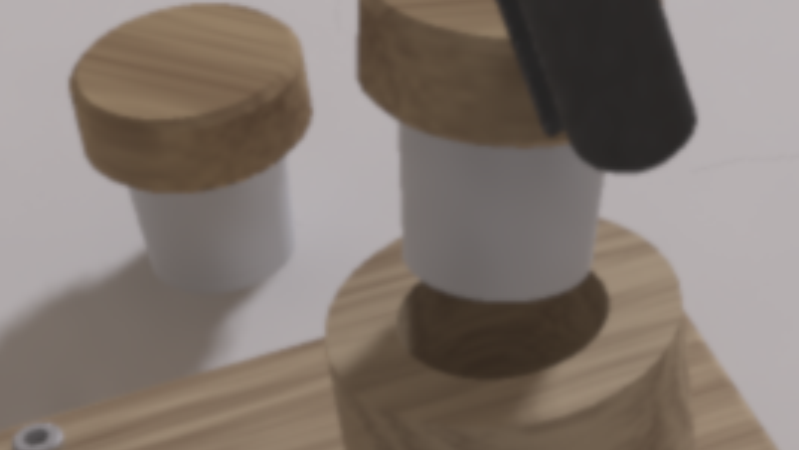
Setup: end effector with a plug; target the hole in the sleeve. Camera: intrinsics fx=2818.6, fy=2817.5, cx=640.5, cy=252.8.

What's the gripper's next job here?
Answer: Swing the plug's upper end 10° to the left and 8° nearer to the camera, pivoting on its bottom. Then push it straight in.
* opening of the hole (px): (503, 312)
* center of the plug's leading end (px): (497, 255)
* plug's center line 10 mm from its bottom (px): (503, 148)
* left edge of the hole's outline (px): (396, 326)
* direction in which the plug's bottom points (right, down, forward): [-0.07, 0.88, 0.46]
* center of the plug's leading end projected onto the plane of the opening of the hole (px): (505, 310)
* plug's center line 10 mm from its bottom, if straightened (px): (484, 157)
